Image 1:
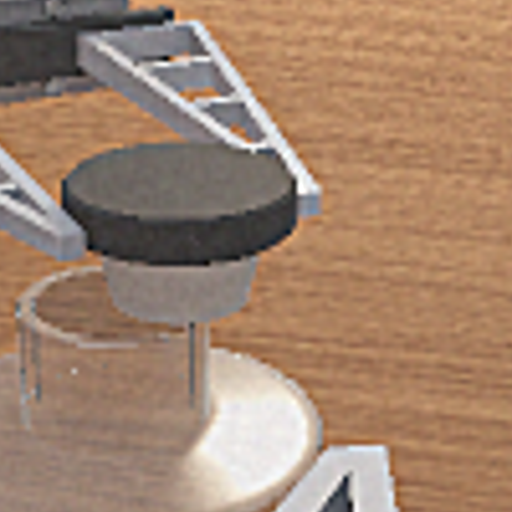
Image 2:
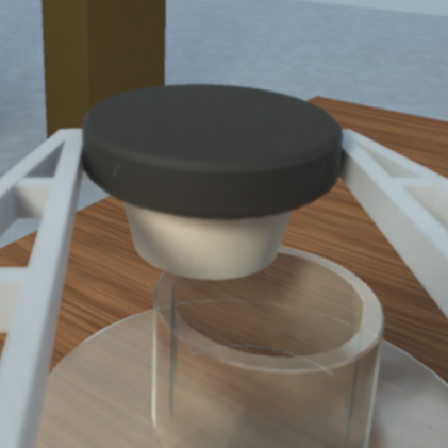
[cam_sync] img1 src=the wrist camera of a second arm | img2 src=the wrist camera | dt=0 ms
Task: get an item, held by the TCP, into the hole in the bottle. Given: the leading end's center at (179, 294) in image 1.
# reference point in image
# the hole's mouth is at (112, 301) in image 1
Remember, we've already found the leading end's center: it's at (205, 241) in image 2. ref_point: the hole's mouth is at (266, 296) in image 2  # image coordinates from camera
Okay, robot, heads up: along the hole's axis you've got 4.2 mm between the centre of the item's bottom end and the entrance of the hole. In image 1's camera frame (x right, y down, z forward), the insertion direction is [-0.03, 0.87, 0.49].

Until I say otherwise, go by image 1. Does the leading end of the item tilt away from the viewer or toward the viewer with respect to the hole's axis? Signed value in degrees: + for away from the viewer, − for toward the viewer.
0
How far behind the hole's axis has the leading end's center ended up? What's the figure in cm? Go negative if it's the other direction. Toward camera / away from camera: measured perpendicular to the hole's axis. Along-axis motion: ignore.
-0.7
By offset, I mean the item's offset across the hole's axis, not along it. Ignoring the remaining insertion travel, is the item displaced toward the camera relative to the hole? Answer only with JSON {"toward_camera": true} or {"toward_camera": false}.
{"toward_camera": true}
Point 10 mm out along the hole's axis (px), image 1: (111, 253)
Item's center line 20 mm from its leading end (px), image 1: (179, 195)
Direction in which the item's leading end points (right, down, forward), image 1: [-0.03, 0.87, 0.49]
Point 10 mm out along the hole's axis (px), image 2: (269, 242)
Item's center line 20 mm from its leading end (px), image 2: (209, 136)
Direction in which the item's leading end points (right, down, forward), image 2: [0.00, 0.95, 0.32]
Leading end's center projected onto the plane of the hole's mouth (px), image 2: (204, 261)
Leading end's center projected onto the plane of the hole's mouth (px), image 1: (179, 315)
